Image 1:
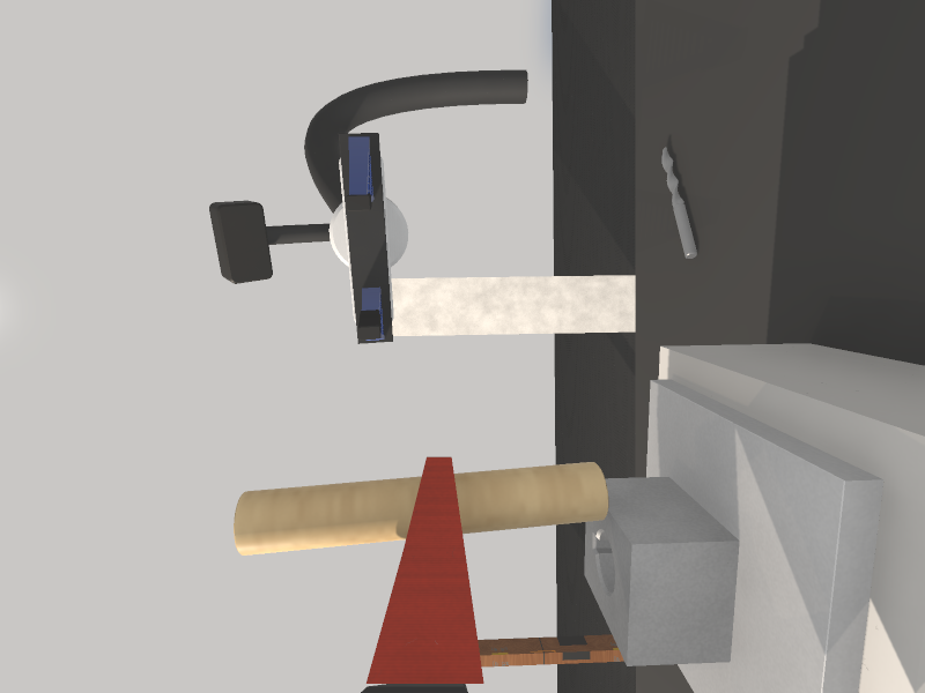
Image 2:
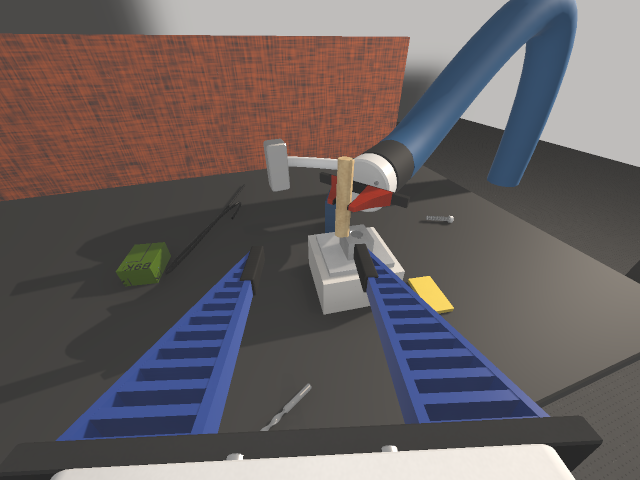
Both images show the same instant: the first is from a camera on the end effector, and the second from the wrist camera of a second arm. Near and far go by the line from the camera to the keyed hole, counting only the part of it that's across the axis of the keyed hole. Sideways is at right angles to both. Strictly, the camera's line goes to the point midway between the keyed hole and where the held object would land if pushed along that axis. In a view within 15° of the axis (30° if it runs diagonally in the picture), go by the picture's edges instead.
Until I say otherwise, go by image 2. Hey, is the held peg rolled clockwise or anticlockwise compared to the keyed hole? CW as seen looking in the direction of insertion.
anticlockwise

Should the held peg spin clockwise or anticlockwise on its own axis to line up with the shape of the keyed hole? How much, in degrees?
clockwise, 42 deg

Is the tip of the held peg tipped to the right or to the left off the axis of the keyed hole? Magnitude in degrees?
0 deg

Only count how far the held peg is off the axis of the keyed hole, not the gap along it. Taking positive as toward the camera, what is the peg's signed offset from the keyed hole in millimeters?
+7.0 mm

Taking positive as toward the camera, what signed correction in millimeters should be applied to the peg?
-7.0 mm

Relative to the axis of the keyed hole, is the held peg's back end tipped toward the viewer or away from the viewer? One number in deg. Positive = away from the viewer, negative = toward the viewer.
5

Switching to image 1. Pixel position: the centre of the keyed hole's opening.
(604, 561)

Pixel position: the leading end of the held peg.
(597, 490)

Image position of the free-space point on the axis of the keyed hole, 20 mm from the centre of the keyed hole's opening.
(526, 564)

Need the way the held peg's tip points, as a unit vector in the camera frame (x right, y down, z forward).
[0.99, -0.06, 0.11]

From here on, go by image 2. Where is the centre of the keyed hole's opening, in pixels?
(356, 233)

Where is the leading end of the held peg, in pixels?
(340, 234)

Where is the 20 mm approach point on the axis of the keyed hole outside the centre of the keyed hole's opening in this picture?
(358, 218)

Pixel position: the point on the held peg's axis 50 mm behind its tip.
(343, 193)

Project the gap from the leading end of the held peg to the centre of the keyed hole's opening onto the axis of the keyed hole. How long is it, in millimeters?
2.1 mm

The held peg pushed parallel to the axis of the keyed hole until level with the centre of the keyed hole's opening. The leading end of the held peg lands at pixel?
(340, 236)

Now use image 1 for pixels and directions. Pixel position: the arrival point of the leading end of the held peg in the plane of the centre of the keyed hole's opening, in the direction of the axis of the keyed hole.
(606, 490)
